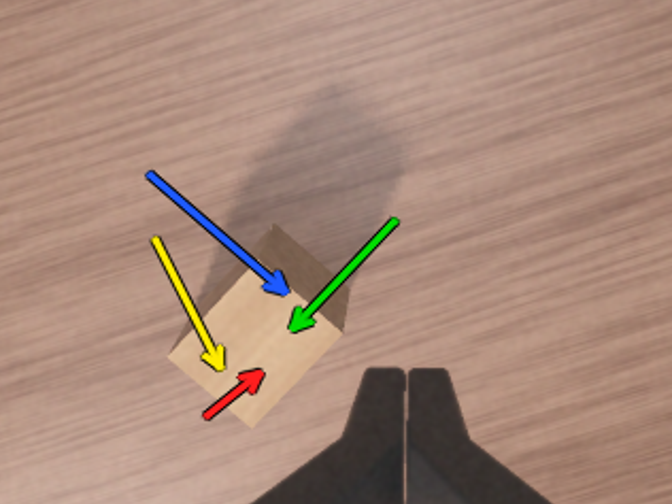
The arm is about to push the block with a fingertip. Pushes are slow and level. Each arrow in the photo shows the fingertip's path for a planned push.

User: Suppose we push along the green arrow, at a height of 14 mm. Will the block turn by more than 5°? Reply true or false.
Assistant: true
